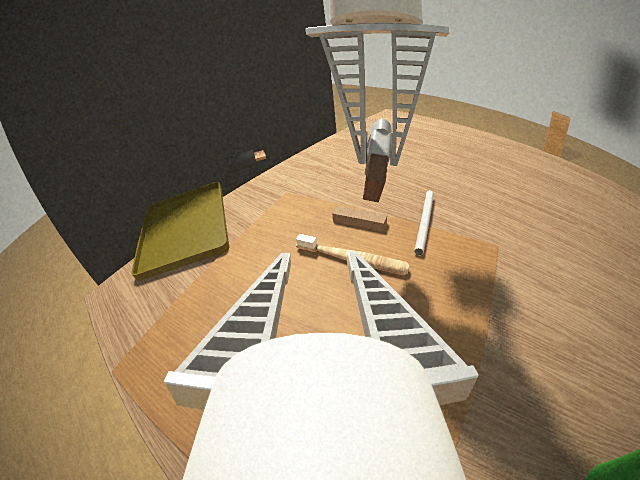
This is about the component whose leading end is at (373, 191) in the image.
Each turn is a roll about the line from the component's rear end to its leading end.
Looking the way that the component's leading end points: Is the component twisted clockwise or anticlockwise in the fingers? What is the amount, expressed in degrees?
Anticlockwise, 11.5 degrees

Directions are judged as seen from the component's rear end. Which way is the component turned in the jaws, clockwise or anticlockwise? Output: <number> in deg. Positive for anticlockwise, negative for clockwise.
+11.5

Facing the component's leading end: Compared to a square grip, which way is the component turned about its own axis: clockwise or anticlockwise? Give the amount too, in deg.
Clockwise, 11.5 degrees
